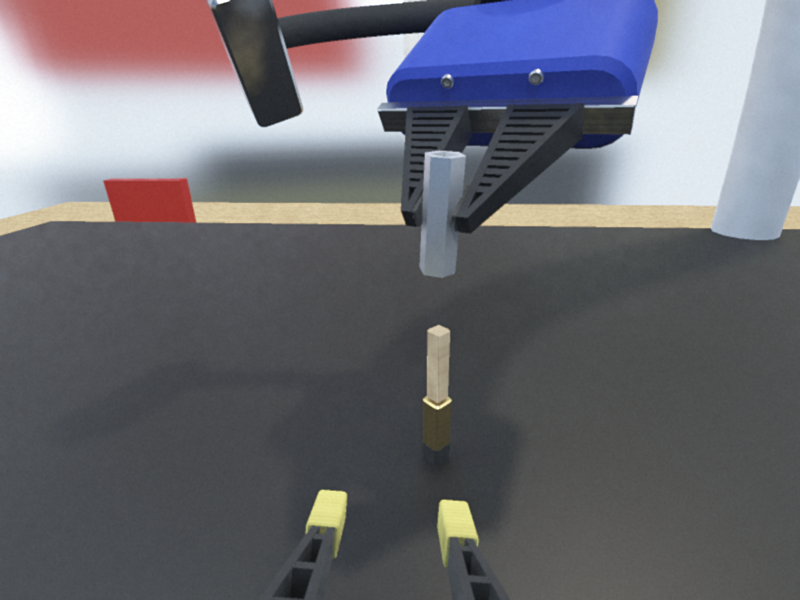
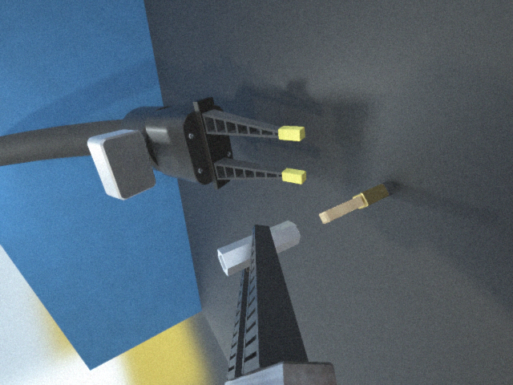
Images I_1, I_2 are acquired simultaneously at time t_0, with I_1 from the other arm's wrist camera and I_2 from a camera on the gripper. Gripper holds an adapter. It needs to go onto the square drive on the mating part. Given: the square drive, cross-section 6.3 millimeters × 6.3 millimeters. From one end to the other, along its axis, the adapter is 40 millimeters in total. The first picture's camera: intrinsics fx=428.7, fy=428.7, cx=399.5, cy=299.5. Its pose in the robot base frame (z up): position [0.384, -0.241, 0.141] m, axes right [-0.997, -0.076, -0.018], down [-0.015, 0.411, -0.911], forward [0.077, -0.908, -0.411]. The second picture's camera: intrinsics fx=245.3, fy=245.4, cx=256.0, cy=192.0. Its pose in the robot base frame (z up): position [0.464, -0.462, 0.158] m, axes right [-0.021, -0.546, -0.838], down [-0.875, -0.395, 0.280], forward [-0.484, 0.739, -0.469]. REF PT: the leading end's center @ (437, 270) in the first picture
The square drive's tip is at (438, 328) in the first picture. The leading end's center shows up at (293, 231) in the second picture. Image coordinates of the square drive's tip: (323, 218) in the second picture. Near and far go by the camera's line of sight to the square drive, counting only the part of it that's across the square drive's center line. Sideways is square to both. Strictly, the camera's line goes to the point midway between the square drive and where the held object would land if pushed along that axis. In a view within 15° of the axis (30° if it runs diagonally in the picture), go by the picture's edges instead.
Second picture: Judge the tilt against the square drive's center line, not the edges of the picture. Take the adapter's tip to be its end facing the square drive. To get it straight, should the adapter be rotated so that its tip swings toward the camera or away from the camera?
Away from the camera

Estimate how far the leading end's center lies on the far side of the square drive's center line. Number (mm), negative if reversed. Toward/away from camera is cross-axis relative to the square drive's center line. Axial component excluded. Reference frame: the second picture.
-1.4

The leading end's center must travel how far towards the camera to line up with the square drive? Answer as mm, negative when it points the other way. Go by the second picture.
-1.4

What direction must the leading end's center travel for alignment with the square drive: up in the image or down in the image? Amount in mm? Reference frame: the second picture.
0.1 mm down
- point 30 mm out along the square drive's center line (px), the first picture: (440, 252)
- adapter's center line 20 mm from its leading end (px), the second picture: (260, 246)
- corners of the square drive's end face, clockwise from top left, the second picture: (318, 215), (323, 212), (328, 221), (322, 223)
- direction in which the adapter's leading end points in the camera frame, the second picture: [0.87, -0.29, 0.39]
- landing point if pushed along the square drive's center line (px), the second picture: (324, 217)
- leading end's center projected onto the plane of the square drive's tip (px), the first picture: (435, 327)
